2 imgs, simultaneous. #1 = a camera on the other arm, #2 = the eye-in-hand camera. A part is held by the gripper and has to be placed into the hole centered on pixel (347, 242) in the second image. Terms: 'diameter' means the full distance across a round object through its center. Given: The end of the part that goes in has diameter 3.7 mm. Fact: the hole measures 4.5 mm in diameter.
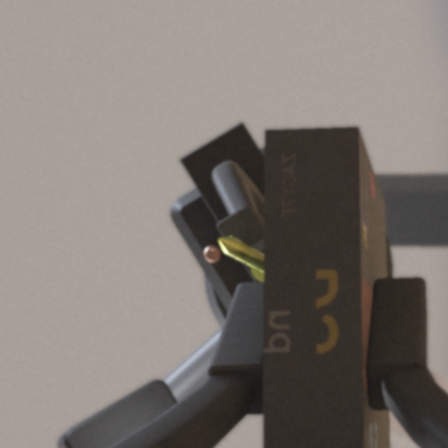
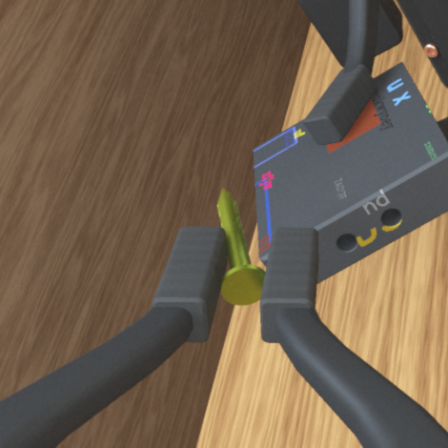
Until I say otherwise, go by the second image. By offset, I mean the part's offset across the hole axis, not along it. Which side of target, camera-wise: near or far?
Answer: Near.

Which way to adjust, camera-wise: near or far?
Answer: Far.

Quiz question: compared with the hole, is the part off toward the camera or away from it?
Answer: Toward it

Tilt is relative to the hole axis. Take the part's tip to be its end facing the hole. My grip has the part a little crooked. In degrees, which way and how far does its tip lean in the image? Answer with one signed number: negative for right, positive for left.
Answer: 7°

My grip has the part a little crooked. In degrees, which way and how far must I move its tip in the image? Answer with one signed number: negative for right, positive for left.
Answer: -7°

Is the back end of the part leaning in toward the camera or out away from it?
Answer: away

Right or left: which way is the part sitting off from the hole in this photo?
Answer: left

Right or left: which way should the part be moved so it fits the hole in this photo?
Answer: right
